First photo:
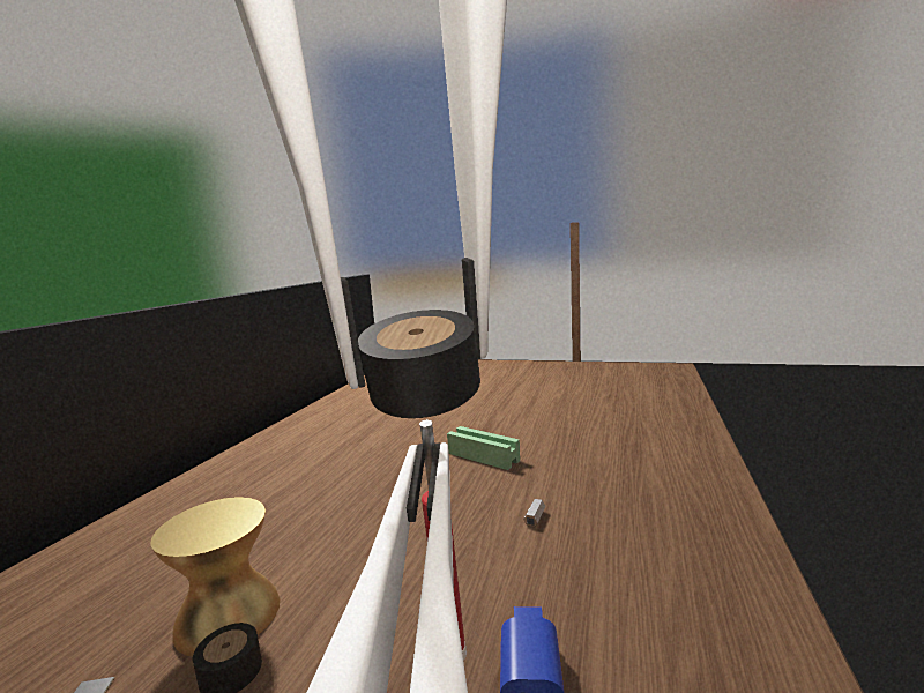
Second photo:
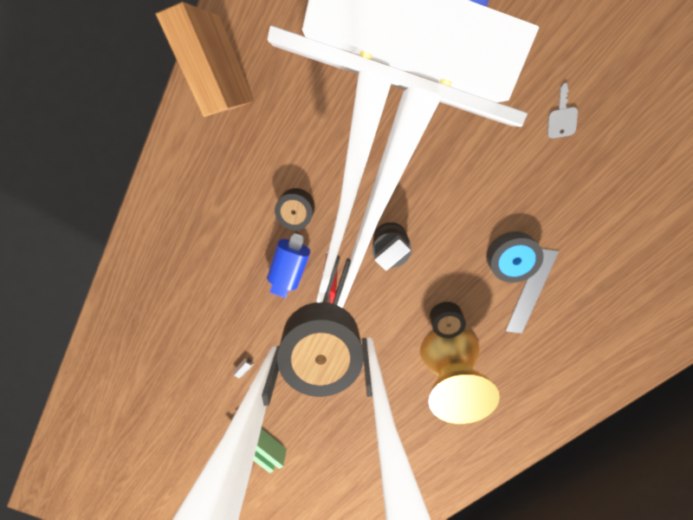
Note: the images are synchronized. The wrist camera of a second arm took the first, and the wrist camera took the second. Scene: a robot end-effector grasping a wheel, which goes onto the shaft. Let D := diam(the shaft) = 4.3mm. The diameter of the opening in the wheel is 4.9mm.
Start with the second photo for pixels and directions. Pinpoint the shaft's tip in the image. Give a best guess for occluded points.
[325, 323]
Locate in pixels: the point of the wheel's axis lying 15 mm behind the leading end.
[320, 352]
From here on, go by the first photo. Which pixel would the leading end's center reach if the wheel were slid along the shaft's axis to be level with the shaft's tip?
[429, 422]
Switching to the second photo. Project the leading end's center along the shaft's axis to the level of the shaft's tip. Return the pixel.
[322, 323]
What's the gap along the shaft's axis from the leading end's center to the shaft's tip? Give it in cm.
1.3 cm
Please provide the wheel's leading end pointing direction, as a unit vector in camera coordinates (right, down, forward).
[-0.06, -0.27, 0.96]
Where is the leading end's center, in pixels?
[321, 336]
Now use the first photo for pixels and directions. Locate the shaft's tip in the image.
[426, 423]
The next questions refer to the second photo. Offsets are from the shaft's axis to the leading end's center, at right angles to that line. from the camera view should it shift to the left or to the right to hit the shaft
to the right
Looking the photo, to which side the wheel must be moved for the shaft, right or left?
Right
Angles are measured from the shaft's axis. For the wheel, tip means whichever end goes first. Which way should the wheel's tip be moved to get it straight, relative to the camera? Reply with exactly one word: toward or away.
toward
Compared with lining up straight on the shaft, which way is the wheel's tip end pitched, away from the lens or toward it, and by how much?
Away from the lens, 4°
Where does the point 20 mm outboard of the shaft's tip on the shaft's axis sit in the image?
[323, 344]
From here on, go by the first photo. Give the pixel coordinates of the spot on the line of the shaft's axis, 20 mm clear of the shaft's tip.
[419, 370]
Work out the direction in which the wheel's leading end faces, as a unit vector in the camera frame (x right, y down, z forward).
[0.12, 0.90, 0.43]
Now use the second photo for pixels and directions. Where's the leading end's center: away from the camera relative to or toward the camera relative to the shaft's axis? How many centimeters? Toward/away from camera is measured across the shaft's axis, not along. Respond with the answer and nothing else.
0.0 cm
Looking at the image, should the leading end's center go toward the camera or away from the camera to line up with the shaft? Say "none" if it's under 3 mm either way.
none
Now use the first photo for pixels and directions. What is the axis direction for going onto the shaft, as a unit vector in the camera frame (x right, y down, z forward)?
[0.08, 0.93, 0.36]
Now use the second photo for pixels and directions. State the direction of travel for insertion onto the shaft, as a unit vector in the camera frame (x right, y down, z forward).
[-0.01, -0.33, 0.95]
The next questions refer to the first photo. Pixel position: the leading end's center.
[425, 388]
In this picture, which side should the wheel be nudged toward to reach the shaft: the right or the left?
It should be nudged toward the left.
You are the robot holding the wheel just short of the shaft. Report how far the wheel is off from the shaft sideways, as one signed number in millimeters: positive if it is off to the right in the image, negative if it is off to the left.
+1 mm
